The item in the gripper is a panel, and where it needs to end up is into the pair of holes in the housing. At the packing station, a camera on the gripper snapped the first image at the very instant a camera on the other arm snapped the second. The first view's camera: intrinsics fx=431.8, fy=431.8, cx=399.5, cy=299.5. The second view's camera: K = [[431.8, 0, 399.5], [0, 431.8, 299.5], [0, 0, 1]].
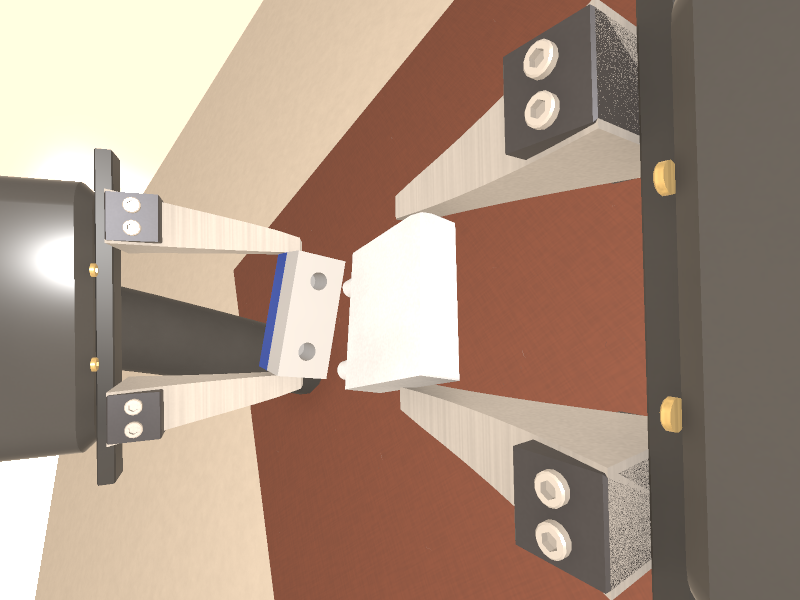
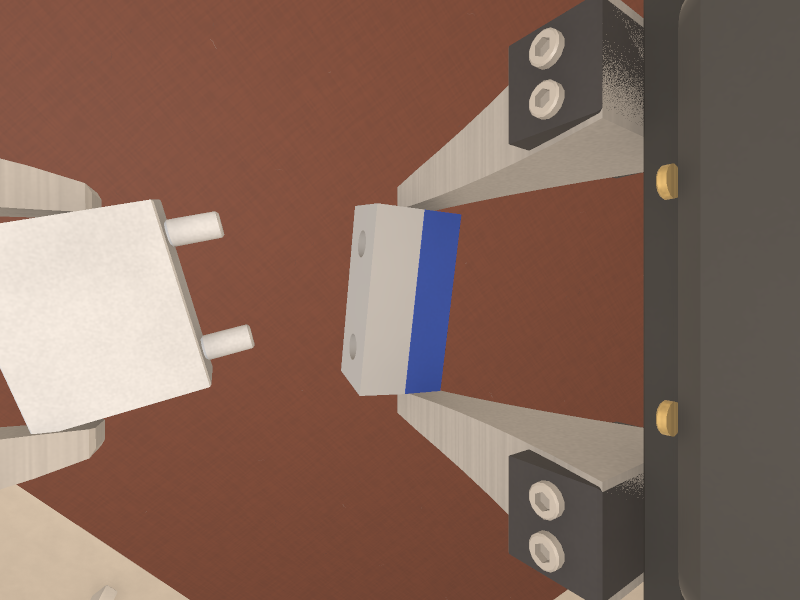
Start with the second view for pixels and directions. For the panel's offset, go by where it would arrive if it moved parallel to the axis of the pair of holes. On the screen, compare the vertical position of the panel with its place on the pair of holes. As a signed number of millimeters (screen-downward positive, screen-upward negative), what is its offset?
-2.1 mm

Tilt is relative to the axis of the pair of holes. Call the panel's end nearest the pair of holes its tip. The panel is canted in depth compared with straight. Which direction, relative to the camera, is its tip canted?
Toward the camera

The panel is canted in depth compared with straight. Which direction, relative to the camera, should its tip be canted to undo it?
Away from the camera

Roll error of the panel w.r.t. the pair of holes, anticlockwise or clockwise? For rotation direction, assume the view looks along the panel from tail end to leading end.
clockwise

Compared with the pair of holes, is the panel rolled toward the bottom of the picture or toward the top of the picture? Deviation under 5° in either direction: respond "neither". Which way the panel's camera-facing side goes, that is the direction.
neither

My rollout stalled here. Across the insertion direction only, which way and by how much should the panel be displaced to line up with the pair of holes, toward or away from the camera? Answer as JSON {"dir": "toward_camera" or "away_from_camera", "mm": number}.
{"dir": "away_from_camera", "mm": 0.9}

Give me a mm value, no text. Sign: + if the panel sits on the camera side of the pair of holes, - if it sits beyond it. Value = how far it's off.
0.9

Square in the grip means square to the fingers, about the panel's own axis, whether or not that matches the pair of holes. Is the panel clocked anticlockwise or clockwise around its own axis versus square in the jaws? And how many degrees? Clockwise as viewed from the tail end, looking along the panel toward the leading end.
clockwise, 13°

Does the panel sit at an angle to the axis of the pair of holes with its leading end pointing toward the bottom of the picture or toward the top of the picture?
up

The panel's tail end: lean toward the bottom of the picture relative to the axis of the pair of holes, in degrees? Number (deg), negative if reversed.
17
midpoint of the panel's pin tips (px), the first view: (347, 328)
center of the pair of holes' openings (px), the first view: (312, 316)
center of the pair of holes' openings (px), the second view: (357, 296)
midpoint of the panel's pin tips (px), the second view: (237, 281)
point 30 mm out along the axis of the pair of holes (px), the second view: (243, 290)
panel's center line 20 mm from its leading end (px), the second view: (149, 301)
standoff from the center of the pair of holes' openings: 31.5 mm
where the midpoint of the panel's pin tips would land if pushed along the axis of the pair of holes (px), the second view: (358, 288)
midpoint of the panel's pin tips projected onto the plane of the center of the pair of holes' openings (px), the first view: (310, 321)
